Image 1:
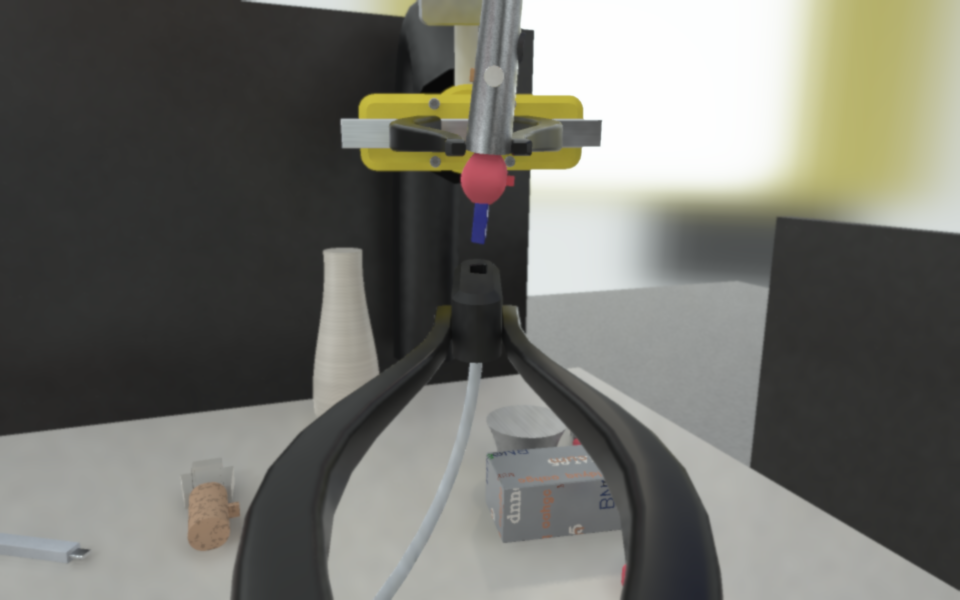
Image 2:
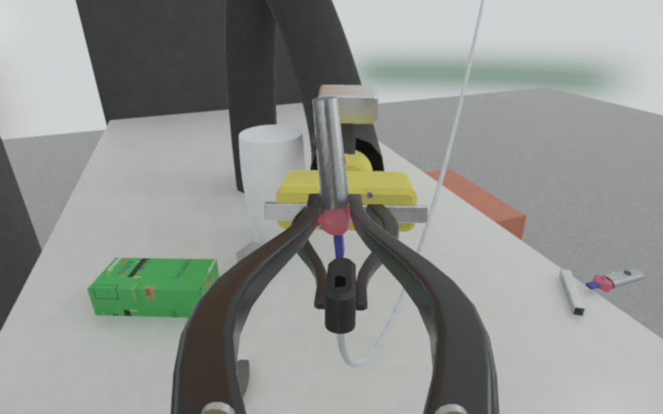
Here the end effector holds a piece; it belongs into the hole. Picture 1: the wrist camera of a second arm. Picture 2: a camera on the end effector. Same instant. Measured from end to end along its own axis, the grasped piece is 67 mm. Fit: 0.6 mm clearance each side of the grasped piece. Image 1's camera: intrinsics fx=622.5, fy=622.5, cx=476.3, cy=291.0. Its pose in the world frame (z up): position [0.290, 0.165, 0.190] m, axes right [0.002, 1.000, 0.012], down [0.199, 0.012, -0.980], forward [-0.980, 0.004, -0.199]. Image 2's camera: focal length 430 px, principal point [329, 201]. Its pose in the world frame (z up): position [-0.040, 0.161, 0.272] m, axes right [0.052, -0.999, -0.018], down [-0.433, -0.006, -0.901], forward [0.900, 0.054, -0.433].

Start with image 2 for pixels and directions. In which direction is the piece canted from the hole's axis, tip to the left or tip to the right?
right
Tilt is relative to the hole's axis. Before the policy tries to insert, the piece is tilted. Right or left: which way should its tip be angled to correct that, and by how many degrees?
Left, 6 degrees
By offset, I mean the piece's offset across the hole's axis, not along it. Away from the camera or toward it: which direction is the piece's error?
Away from the camera.
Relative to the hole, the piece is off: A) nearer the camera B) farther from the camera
B
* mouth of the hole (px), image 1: [478, 268]
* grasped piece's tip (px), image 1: [478, 239]
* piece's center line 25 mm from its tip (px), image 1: [488, 147]
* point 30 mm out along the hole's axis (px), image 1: [478, 163]
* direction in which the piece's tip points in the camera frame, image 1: [-0.10, 0.95, 0.31]
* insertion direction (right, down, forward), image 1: [0.00, 0.95, 0.32]
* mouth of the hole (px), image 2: [340, 280]
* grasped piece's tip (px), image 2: [340, 253]
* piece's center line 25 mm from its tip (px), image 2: [335, 200]
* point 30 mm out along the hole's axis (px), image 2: [340, 216]
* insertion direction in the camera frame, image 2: [0.00, 0.95, 0.32]
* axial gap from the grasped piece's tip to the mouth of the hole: 10.0 mm
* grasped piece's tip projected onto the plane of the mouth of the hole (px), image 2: [340, 274]
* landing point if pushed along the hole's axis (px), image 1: [478, 274]
